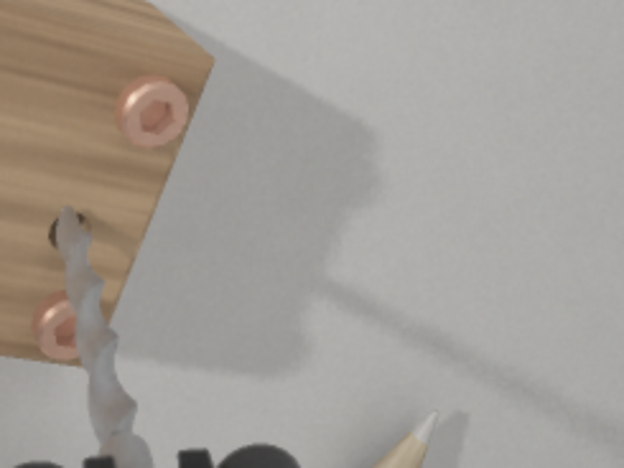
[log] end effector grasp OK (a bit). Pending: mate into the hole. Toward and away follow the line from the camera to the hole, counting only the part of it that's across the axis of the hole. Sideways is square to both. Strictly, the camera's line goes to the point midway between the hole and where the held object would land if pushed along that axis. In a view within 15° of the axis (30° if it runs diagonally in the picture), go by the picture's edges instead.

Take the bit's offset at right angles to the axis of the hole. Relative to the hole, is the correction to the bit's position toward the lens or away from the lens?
Away from the lens

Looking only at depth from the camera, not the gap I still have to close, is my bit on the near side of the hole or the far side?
It's on the near side.

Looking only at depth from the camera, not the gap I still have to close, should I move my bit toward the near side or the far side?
Toward the far side.

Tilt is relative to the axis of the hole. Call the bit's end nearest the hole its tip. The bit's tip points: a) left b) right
b

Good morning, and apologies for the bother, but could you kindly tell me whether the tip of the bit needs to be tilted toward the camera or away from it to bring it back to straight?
Toward
